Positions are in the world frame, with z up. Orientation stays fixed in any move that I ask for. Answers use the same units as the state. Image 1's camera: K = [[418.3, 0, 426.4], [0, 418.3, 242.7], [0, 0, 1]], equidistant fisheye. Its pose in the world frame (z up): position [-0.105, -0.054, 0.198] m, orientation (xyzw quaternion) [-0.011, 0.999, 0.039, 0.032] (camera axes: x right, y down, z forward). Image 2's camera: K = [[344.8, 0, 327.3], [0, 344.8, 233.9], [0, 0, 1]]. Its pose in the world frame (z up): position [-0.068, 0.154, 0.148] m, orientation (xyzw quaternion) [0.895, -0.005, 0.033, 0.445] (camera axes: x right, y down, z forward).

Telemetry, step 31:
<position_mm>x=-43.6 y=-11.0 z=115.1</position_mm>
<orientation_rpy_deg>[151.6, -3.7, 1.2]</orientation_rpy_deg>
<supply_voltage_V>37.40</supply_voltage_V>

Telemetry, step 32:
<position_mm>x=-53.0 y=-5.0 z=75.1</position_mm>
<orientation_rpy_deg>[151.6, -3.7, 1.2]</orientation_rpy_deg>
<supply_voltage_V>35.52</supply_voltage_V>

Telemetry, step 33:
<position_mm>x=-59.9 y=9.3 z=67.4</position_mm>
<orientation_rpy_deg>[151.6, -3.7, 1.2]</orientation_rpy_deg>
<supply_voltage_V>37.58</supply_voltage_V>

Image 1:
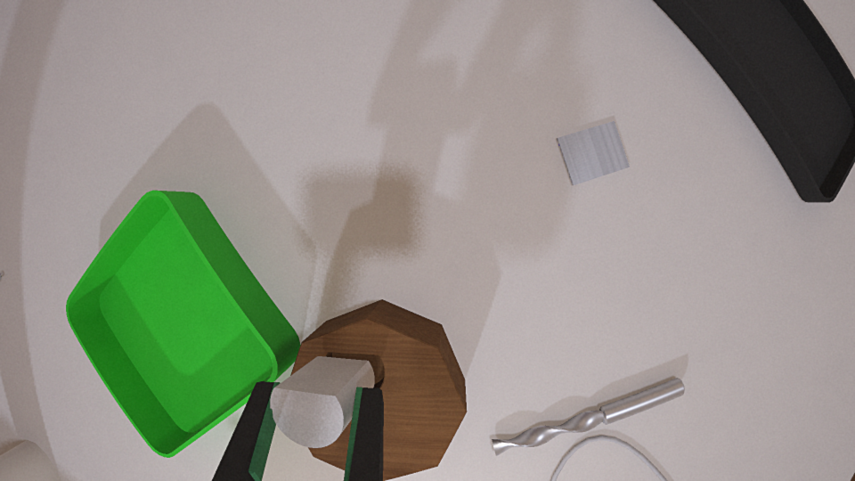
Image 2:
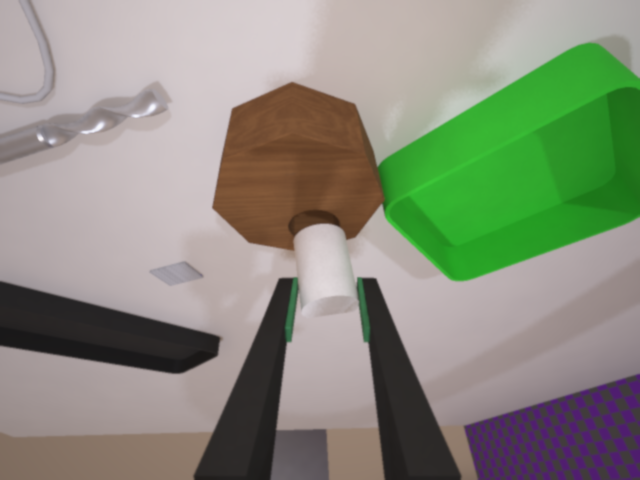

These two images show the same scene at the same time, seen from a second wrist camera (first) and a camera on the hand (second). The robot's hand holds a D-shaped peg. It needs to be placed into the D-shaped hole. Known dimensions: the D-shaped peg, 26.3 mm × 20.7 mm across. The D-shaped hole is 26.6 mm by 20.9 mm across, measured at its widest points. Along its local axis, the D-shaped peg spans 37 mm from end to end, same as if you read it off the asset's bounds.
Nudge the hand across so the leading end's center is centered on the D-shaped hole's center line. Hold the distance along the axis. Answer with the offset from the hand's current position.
x=-2.3 y=0.6 z=0.0

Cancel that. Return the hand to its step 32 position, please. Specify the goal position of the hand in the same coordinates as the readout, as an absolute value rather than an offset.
x=-53.0 y=-5.0 z=75.1
